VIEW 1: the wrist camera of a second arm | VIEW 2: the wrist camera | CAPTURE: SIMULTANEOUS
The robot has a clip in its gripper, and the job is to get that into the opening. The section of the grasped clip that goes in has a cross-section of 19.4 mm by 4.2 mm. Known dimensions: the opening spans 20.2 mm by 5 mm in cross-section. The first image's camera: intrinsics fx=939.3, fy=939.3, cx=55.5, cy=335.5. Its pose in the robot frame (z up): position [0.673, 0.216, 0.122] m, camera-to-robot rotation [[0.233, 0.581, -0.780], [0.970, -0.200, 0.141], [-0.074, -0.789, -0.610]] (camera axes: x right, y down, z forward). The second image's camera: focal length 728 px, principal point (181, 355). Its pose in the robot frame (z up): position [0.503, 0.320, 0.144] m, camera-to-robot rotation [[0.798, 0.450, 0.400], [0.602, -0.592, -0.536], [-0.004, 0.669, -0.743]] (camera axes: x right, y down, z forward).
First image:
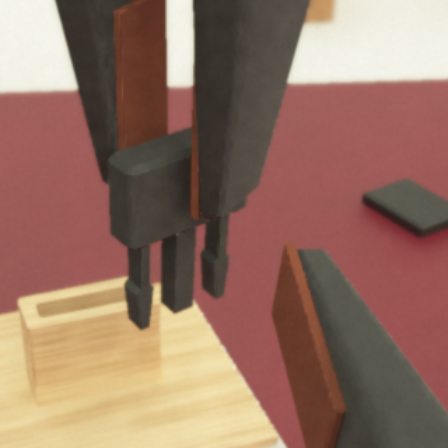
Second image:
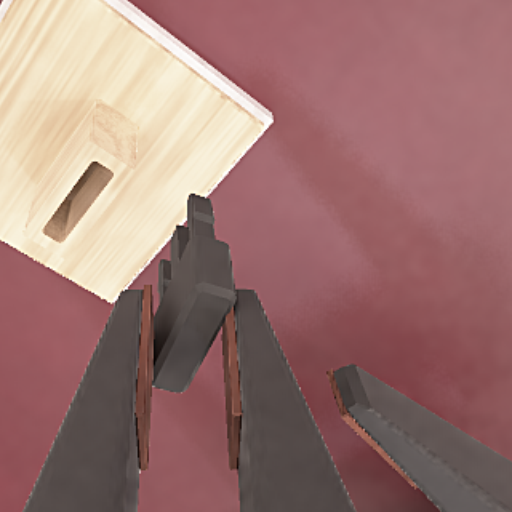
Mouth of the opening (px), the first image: (88, 300)
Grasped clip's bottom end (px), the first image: (176, 306)
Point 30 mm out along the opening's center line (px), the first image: (79, 159)
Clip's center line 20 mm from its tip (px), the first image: (179, 207)
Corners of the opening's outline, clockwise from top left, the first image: (34, 303), (134, 283), (142, 297), (39, 318)
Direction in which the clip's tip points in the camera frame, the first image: [0.06, 0.77, 0.63]
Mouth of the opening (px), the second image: (76, 203)
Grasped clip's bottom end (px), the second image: (183, 233)
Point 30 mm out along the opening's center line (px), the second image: (56, 296)
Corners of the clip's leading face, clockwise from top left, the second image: (190, 192), (211, 199), (177, 271), (158, 266)
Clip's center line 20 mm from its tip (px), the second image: (187, 298)
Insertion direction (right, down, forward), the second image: [0.00, -0.67, 0.74]
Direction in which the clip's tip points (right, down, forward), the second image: [-0.03, -0.68, 0.73]
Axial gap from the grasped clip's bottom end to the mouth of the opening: 0.0082 m
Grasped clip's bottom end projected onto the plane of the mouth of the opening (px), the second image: (183, 211)
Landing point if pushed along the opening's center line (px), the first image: (176, 344)
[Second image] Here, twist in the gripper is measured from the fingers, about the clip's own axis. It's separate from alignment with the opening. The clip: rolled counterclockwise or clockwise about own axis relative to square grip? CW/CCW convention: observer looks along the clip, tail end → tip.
Clockwise
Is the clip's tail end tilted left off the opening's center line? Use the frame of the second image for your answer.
No
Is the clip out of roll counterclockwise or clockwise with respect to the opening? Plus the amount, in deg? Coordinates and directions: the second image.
16° counterclockwise
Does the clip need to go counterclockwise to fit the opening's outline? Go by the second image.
No
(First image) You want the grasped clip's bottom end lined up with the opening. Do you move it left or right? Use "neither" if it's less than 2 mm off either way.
Left
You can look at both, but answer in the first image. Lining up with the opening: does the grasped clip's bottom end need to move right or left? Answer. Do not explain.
Left
